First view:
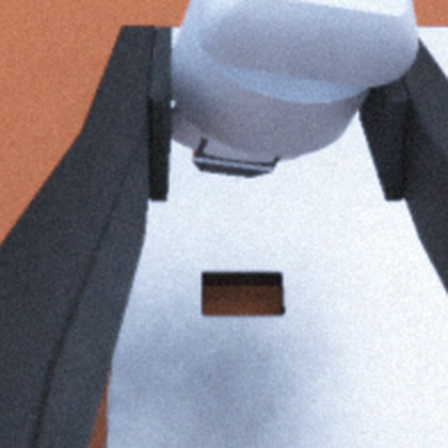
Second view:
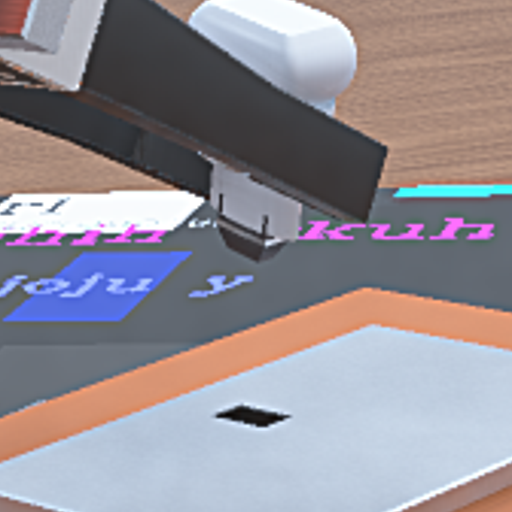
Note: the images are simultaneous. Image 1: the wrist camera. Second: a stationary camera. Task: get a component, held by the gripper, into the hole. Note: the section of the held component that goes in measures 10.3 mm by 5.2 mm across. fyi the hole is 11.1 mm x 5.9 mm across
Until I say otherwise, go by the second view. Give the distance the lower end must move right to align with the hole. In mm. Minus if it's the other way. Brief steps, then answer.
Lower end at [250, 252], hole at [251, 416]
Gap along the axis ≈ 24.5 mm
Pushed straight in, it lands at [263, 404]
Its miss has a component of 13.2 px right
Scale that way ≈ 6.48 px/mm
Offset = 13.2 / 6.48 = 2.0 mm
Answer: -2.0
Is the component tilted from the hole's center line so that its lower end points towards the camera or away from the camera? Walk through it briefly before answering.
If it were straight, the component would be seen about 75° from end-on
It's seen about 66° from end-on
Its rear end leans 75 - 66 = 9° towards the camera, so its lower end points away from the camera
Answer: away
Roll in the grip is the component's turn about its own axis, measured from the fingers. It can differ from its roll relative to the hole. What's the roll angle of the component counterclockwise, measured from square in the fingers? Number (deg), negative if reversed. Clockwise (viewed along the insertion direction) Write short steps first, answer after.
Across its lower end, its midline runs from [234, 245] to [265, 260]
Square in the fingers, that would run from [235, 245] to [265, 260]
So it's rolled about 0°
Answer: 0
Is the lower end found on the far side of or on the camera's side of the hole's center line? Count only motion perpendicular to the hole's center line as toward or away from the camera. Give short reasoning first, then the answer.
The second view: lower end at [250, 252], hole at [251, 416]
The first view: lower end at [225, 163], hole at [242, 293]
Let g be the gap along the axis, d the offset away from the second view's camera, and s the offset to the right in the second view
s ≈ 2.0 mm
In the second view it looks 25.0 mm out along the axis: 0.95 g + 0.31 d = 25.0
In the first view it looks -3.1 mm across the axis (right is positive): -0.78 d + 0.62 s = -3.1
Solving: g = 24.5 mm, d = 5.6 mm
Answer: far side
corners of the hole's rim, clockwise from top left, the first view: [202, 272], [281, 272], [283, 314], [202, 314]
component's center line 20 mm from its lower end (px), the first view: [269, 70]
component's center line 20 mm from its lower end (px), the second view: [262, 132]
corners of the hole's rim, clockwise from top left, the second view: [213, 415], [240, 405], [290, 416], [263, 427]
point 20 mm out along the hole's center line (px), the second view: [240, 291]
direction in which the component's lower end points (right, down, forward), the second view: [-0.10, 0.90, 0.43]
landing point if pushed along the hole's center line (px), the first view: [222, 256]
